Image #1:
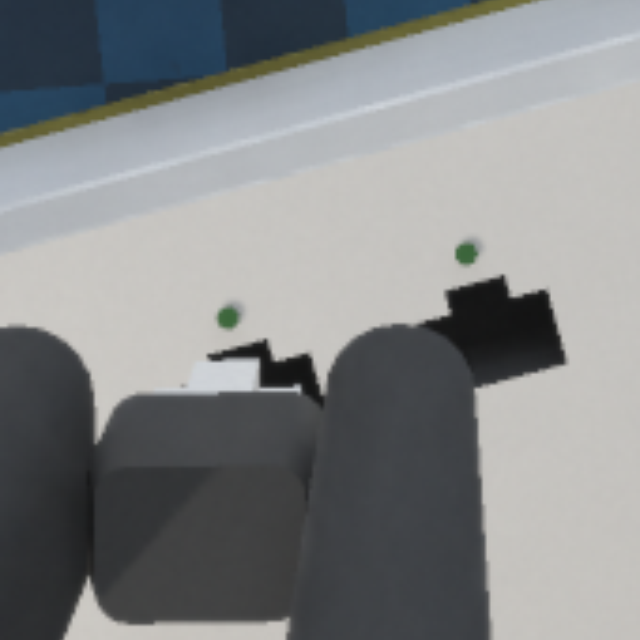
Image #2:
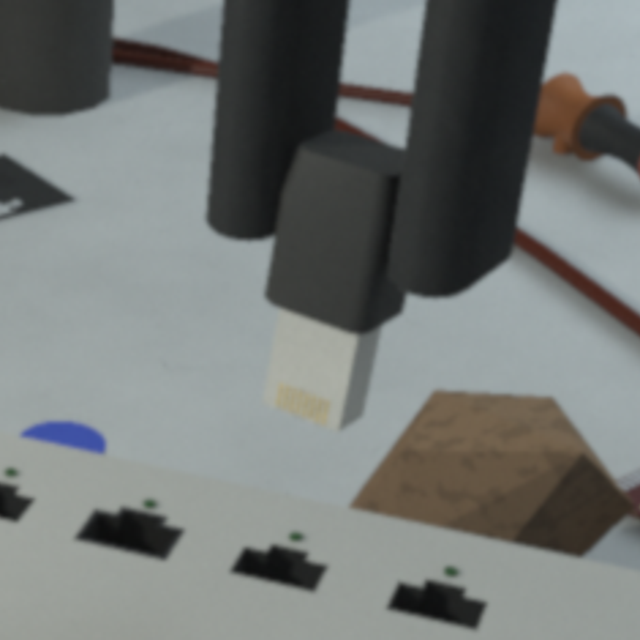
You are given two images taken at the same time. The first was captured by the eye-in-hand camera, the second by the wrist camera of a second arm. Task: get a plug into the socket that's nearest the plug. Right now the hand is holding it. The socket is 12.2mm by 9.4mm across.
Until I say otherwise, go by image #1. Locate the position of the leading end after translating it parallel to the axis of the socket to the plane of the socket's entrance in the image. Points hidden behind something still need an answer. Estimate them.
(249, 353)

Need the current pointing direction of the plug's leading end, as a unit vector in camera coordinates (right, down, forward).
[-0.04, -0.11, 0.99]

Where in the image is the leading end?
(228, 427)

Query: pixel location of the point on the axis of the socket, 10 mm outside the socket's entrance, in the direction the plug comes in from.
(247, 440)

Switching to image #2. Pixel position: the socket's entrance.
(278, 569)

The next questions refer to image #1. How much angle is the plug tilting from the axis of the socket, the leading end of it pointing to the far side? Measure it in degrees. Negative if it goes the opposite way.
5

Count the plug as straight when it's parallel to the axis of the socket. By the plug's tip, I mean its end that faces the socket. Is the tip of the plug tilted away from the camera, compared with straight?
Yes

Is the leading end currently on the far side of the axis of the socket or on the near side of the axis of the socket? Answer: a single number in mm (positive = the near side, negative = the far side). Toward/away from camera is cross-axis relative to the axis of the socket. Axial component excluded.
4.7

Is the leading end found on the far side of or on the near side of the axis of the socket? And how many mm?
near side, 4.7 mm

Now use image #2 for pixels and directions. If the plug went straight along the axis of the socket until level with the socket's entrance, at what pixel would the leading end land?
(295, 552)

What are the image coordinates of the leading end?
(312, 410)

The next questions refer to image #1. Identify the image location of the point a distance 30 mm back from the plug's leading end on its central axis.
(205, 522)

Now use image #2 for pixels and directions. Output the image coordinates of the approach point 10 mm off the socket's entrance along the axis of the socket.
(286, 507)

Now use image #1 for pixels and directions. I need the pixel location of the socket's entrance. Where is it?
(255, 407)

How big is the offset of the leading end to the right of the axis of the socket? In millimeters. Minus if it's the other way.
-1.7

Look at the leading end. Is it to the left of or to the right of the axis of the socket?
left

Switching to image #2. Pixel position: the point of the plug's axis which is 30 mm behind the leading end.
(354, 196)

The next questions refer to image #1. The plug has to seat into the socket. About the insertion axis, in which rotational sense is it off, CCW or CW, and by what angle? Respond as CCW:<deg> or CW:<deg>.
CW:15

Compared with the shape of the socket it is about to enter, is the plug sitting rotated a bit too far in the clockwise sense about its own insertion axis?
Yes
